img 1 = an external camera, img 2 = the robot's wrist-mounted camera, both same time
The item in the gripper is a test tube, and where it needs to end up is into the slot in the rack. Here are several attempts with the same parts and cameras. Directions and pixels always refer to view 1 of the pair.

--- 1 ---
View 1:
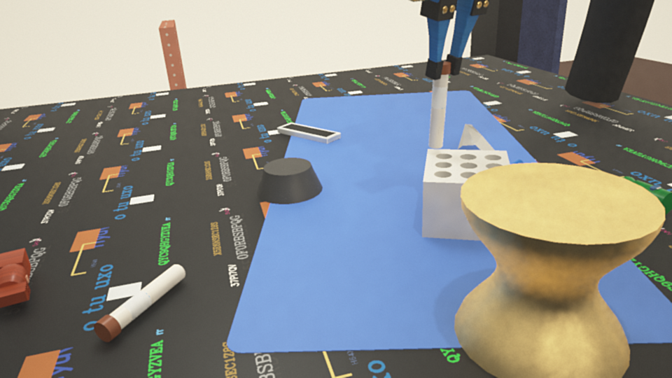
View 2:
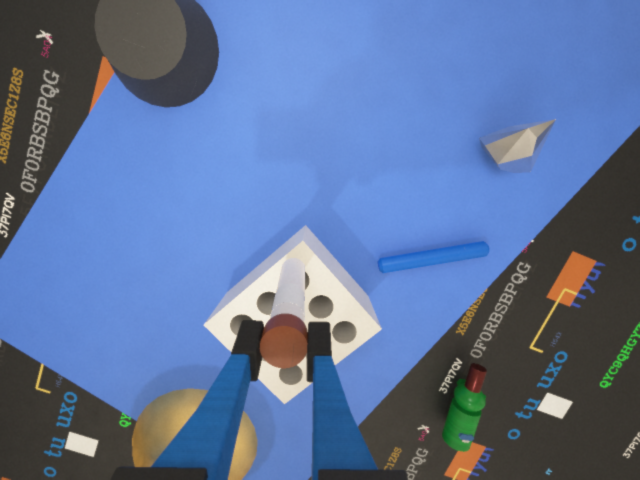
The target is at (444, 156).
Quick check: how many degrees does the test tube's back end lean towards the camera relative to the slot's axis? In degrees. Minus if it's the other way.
0
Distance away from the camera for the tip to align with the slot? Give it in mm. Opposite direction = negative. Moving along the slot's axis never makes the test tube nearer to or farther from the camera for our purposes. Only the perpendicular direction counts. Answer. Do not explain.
-5.3
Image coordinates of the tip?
(435, 146)
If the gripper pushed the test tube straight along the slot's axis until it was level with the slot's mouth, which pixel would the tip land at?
(435, 154)

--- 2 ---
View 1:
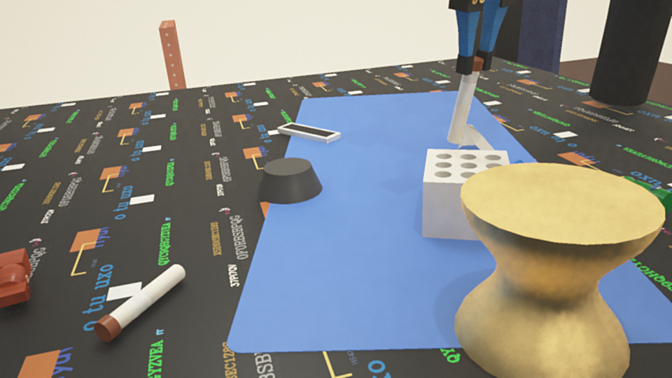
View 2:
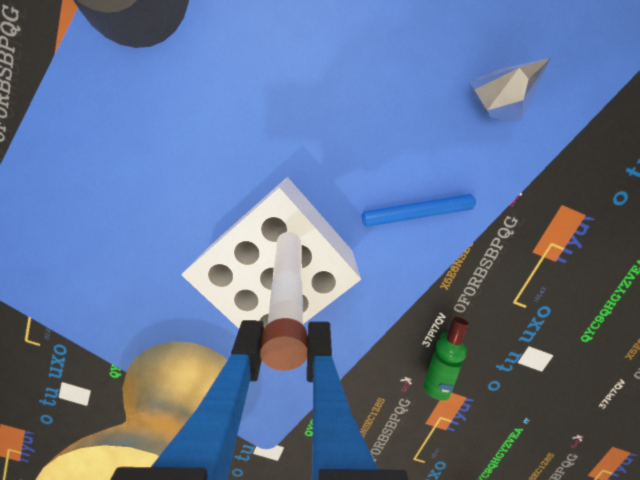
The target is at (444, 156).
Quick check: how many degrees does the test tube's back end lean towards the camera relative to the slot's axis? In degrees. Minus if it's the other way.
5
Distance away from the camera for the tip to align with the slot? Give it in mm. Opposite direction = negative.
-4.9
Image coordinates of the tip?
(454, 141)
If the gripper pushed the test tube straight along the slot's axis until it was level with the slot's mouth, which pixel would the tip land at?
(453, 154)

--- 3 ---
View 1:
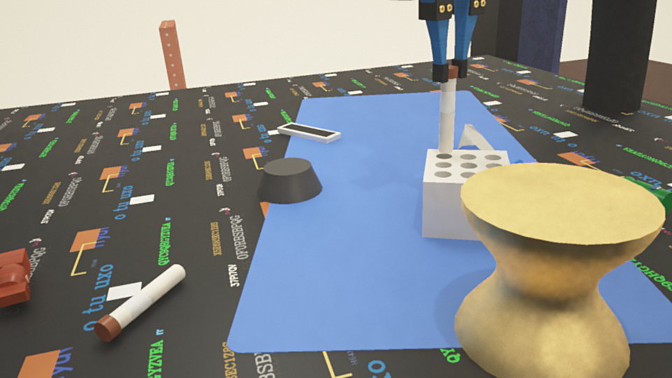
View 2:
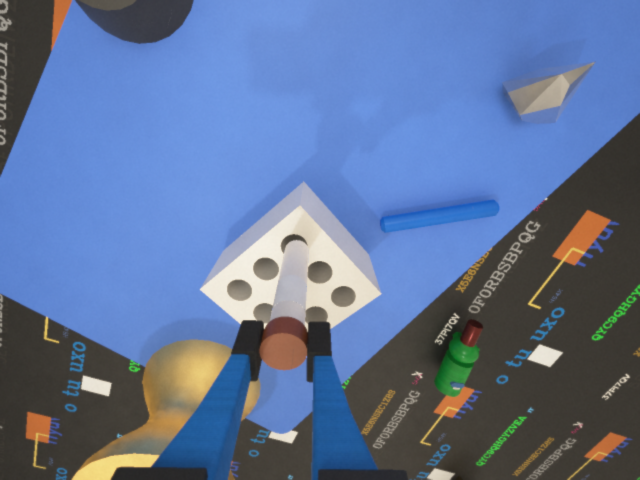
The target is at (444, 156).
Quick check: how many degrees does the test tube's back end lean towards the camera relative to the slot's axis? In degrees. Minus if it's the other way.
0
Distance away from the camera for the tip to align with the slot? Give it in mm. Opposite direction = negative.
-1.2
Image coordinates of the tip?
(445, 151)
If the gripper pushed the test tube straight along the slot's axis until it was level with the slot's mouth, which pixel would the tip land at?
(445, 155)
